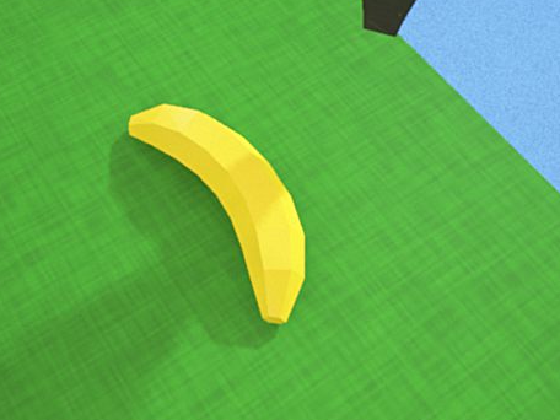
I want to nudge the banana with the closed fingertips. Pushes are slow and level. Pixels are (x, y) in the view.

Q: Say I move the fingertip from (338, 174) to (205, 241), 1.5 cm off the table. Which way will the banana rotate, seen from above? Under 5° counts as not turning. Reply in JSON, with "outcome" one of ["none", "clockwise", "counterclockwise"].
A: {"outcome": "clockwise"}
